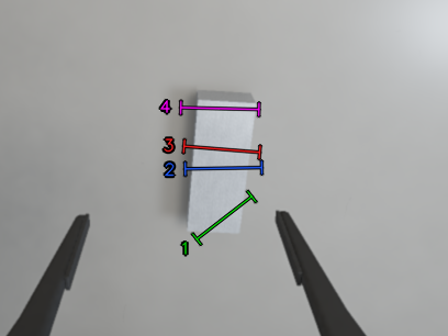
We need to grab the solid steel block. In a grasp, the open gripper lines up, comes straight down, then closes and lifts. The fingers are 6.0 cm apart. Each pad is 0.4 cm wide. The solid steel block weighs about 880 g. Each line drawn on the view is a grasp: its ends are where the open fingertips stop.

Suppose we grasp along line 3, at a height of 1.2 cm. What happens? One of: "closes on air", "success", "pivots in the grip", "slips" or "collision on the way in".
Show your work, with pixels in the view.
Open fingertips: (184, 146) and (259, 152)
Way in: clear.
The fingers overlap it by 1.1 cm from their tips.
Width at the pads: 4.2 cm
Once gripped, the pads press on it head-on.
Weight: about 880 g
Center of mass: (218, 163), 1.3 cm horizontally from the middle of where it's gripped
The pads can hold that.
Answer: success
